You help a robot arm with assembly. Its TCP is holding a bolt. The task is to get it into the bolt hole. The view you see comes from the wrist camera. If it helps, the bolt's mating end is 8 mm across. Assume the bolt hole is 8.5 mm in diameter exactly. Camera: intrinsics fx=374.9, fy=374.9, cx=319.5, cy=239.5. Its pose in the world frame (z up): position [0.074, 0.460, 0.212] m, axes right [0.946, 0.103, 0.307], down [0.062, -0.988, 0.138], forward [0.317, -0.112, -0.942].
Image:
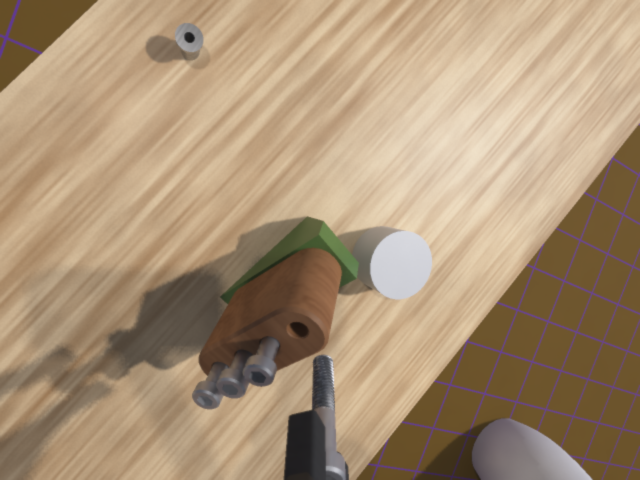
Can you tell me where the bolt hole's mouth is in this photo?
(297, 330)

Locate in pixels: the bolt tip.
(323, 361)

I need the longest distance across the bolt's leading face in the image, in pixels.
20 px

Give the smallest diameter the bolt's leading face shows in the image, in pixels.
14 px

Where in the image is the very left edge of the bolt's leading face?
(313, 359)

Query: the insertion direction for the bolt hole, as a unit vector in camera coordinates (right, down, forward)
[0.17, -0.50, 0.85]

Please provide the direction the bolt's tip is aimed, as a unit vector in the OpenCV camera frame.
[0.00, -0.50, 0.87]

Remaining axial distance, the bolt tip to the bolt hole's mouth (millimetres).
8.9 mm

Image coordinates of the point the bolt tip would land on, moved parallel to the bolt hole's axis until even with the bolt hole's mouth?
(326, 344)

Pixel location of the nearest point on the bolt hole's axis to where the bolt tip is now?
(292, 347)

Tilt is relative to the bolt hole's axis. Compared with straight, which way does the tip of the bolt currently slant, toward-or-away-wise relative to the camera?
Away from the camera

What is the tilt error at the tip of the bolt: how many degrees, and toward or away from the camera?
2.6° away from the camera

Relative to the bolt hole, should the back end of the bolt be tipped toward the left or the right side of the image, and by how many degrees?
Toward the left side, 9.2 degrees

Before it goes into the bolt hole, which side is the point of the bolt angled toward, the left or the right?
It's angled toward the left.

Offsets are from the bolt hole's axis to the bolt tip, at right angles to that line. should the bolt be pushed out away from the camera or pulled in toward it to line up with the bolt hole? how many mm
pulled in toward the camera, 3.3 mm

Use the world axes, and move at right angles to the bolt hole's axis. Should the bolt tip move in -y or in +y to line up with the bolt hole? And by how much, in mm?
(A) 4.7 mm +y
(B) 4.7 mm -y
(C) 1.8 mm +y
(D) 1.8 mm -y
A

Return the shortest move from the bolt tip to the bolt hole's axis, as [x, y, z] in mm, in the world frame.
[-11.7, 4.7, -3.2]

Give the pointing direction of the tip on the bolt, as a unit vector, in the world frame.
[0.24, 0.40, -0.89]

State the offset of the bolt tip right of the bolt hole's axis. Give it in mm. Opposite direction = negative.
12.6

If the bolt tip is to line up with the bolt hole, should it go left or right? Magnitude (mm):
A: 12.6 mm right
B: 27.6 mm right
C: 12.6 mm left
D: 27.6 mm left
C
